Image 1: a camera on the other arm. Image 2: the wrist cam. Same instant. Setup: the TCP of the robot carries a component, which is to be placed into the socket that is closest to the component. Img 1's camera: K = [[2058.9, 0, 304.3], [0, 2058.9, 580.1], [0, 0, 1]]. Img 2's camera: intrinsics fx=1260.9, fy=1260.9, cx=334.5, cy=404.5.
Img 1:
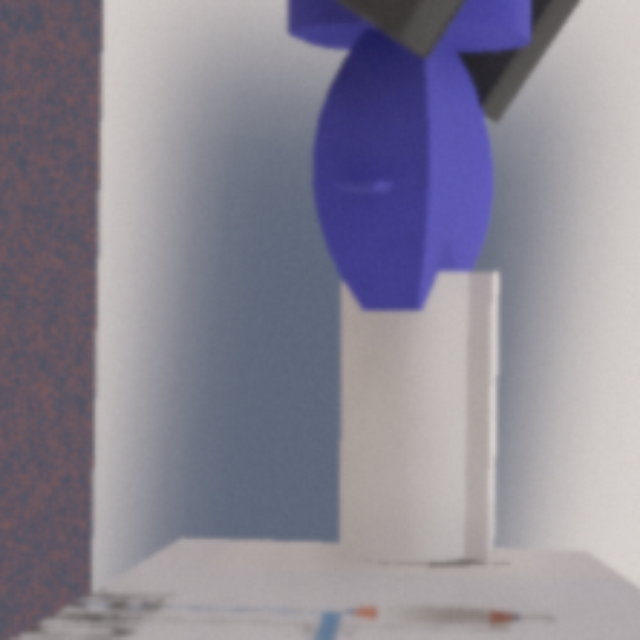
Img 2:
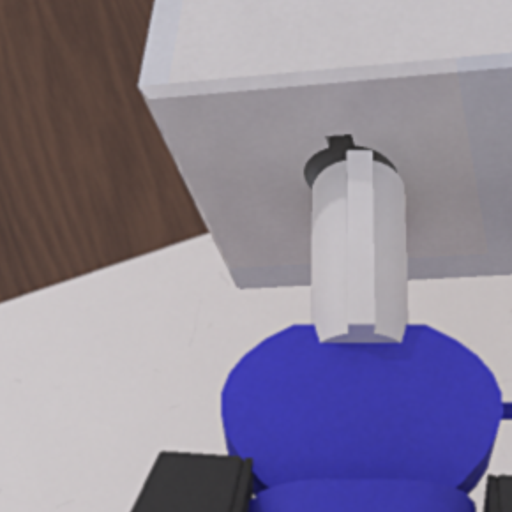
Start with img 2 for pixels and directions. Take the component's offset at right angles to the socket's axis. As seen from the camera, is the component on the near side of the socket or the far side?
far
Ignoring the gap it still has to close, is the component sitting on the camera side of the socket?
No
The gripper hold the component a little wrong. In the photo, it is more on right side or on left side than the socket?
Right side
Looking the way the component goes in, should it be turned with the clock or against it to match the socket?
Against it
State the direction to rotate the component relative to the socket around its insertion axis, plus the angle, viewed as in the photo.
counterclockwise, 12°
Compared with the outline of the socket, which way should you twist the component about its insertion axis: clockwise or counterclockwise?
Twist it counterclockwise.
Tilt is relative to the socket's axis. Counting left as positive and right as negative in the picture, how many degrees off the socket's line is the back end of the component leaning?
-4°
